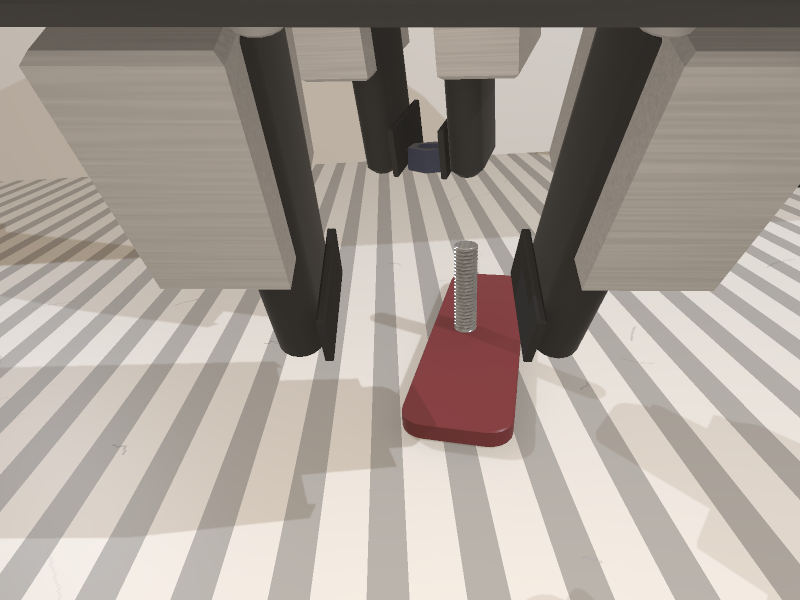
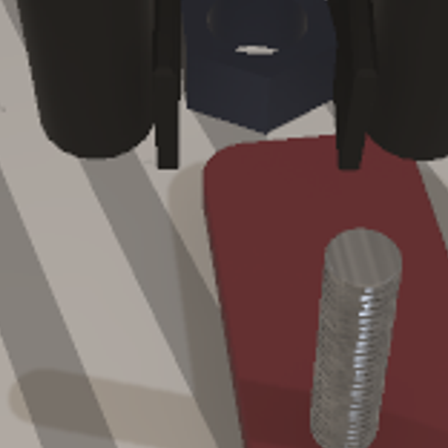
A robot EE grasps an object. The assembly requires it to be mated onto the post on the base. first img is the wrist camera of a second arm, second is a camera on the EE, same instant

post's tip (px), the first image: (466, 244)
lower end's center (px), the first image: (431, 168)
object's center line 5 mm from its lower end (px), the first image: (430, 151)
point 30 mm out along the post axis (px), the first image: (467, 150)
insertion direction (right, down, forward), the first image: [0.05, 0.89, 0.46]
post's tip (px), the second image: (363, 256)
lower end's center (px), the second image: (254, 78)
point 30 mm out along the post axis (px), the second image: (391, 30)
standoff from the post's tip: 24 mm
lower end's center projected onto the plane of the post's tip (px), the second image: (249, 252)
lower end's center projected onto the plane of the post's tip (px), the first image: (432, 241)
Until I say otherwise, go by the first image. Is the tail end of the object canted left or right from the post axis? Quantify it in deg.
right, 0.8 degrees
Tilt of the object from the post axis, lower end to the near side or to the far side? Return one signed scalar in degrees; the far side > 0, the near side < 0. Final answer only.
0.4
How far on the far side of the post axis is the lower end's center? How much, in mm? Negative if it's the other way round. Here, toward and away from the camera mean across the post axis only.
4
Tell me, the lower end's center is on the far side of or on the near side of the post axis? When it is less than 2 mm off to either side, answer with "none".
far side
